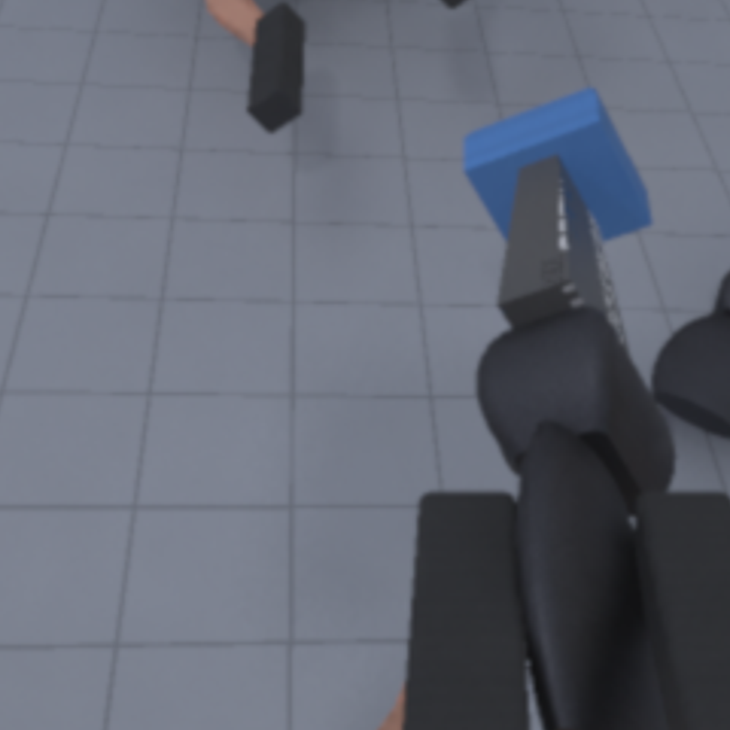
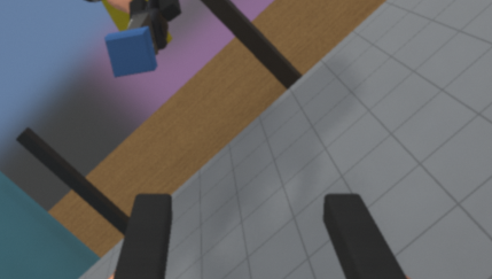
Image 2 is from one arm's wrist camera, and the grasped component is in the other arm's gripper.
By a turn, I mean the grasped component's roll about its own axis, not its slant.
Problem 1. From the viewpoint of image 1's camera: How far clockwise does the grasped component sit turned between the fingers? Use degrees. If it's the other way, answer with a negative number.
-25
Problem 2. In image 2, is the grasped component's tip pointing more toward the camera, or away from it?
Toward
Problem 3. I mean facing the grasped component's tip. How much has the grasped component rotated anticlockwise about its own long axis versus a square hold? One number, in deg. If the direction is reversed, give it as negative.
-25
